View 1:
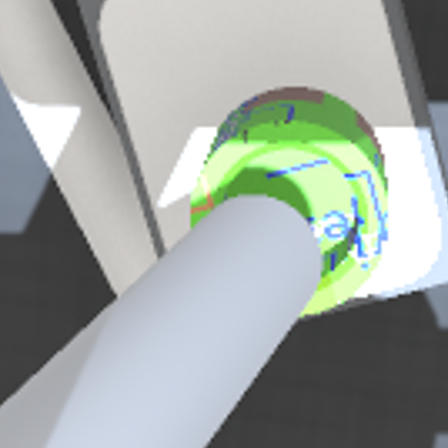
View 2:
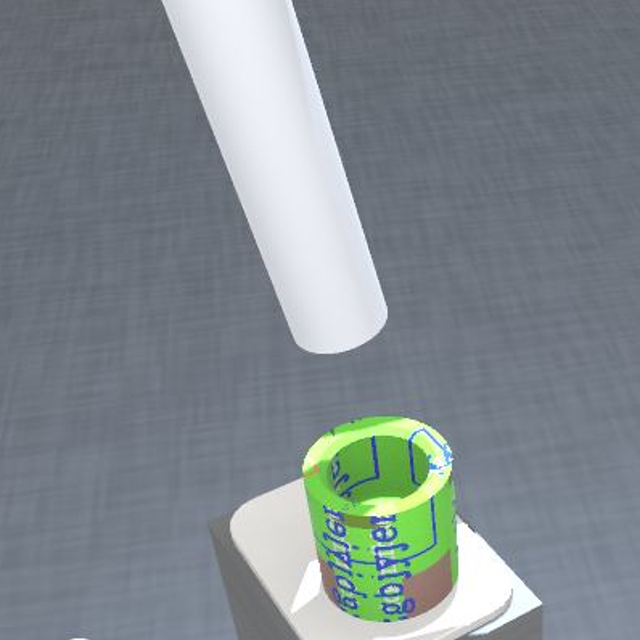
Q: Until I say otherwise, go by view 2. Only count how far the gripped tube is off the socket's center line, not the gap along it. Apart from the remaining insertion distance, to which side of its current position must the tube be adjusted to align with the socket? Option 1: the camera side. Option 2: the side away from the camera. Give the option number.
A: 1
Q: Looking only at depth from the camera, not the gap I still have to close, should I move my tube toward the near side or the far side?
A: Toward the near side.
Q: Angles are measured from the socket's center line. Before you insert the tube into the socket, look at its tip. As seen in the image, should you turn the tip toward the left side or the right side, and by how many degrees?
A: The left side, 9 degrees
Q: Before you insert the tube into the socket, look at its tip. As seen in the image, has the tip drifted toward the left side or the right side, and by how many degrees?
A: The right side, 9 degrees
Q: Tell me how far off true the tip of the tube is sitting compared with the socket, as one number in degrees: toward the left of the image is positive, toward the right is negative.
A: -9°
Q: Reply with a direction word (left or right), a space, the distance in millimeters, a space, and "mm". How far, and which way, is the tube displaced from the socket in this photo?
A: left 3.0 mm
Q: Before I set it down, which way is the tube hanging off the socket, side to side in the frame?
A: Left
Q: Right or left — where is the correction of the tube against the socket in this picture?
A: Right
